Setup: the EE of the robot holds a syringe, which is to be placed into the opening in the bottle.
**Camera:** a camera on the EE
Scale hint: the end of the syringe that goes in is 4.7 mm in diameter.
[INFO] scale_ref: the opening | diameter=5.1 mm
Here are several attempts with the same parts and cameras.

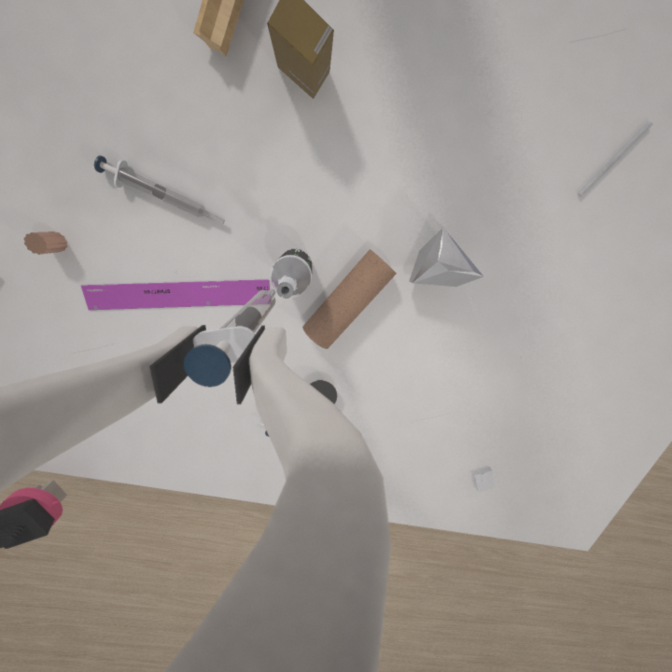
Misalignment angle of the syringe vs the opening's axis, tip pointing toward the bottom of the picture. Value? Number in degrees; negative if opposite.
0.4
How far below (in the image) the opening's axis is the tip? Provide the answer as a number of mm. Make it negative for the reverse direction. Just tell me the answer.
0

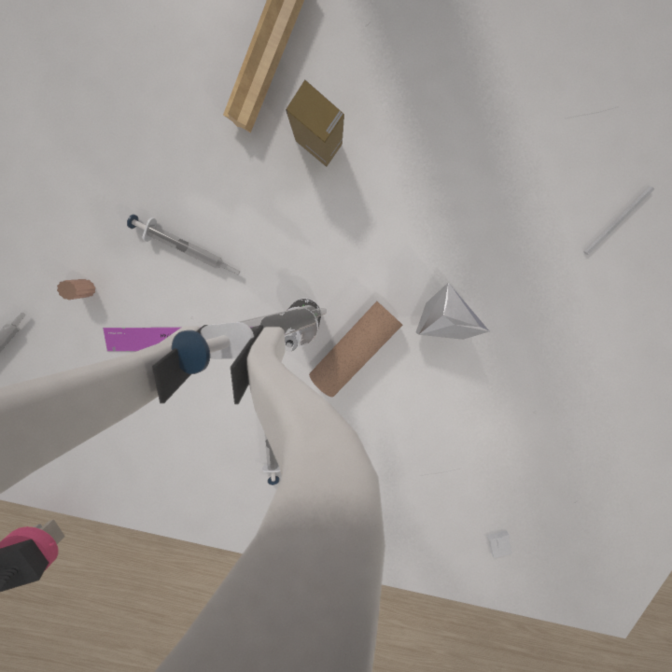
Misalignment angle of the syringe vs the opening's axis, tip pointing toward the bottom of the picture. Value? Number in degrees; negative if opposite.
1.7
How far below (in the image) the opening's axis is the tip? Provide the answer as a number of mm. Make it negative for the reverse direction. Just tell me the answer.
-21

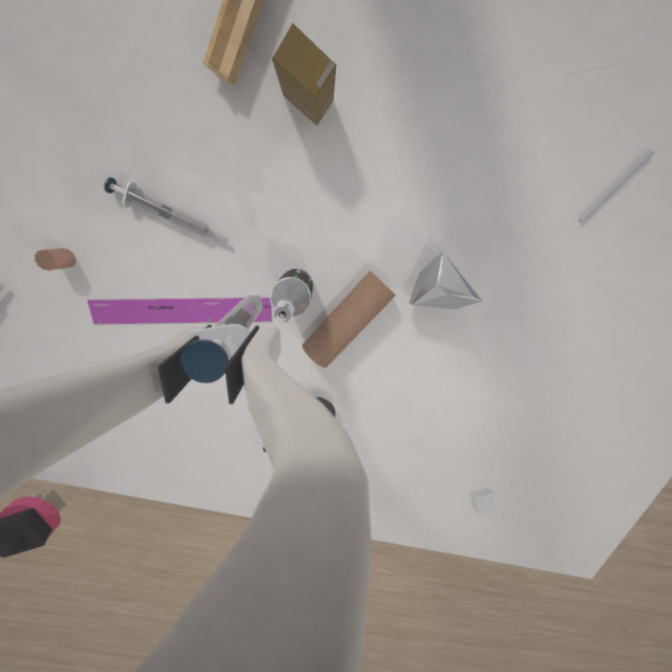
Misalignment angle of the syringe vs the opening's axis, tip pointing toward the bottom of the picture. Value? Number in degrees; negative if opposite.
1.7
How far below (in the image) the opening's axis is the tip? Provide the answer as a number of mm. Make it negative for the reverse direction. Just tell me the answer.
-11

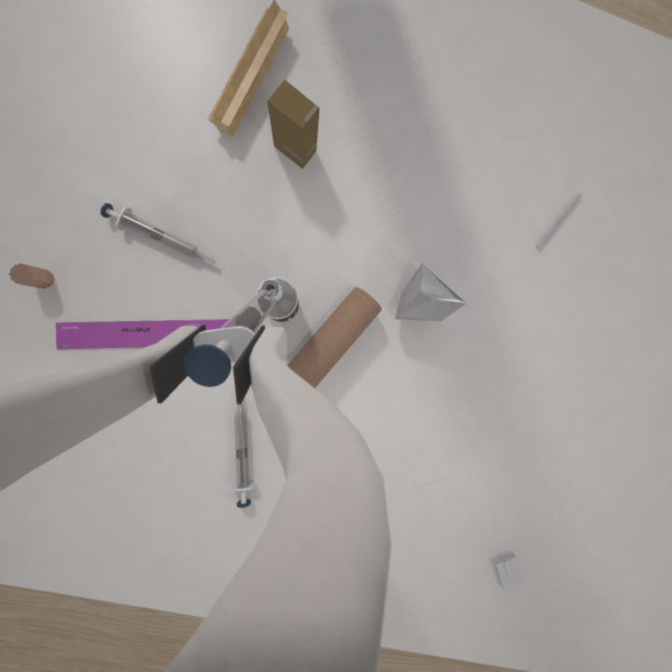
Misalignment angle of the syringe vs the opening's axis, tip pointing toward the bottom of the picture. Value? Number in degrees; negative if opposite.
-19.9
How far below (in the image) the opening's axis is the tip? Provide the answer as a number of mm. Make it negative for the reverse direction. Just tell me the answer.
2

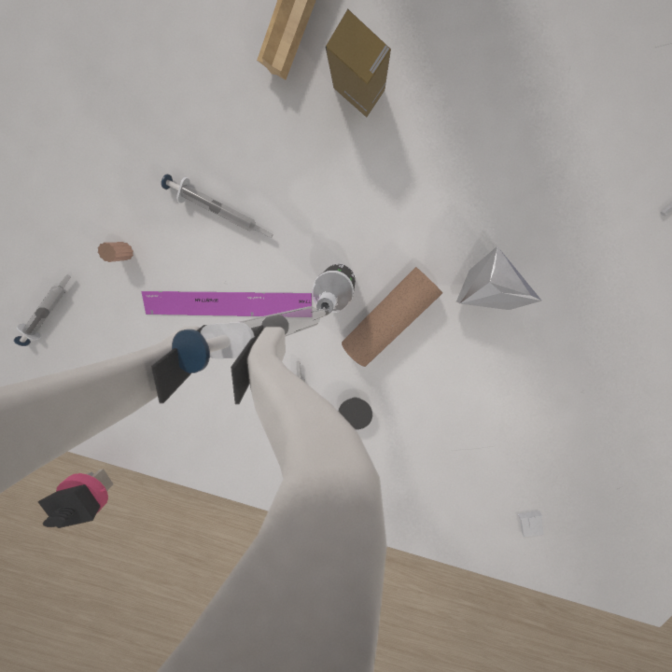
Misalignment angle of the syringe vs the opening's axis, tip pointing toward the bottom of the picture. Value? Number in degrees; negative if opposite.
6.4
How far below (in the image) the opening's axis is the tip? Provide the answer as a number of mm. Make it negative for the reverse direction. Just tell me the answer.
2
